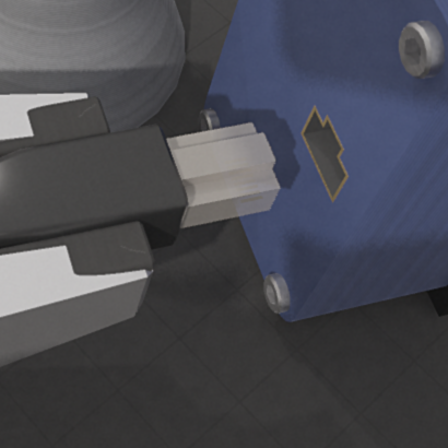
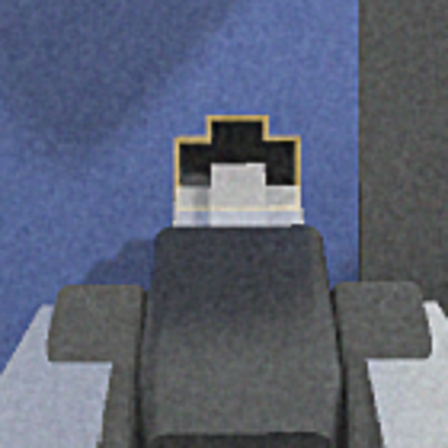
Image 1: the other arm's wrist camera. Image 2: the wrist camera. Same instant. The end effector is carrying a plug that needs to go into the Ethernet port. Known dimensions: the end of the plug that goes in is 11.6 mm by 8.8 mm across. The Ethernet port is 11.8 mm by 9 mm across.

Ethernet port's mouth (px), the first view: (323, 153)
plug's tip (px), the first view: (262, 165)
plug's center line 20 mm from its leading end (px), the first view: (135, 191)
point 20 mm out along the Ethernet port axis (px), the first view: (200, 178)
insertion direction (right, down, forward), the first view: [0.97, -0.18, 0.19]
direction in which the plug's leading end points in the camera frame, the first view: [0.97, -0.18, 0.19]
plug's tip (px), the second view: (238, 218)
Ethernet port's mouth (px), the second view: (237, 173)
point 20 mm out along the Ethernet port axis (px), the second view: (239, 272)
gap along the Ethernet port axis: 10.1 mm
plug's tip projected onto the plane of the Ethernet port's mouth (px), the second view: (237, 172)
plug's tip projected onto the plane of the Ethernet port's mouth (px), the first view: (323, 153)
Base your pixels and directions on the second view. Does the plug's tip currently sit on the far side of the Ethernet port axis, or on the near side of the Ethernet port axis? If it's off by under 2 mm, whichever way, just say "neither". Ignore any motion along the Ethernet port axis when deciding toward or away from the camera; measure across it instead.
neither
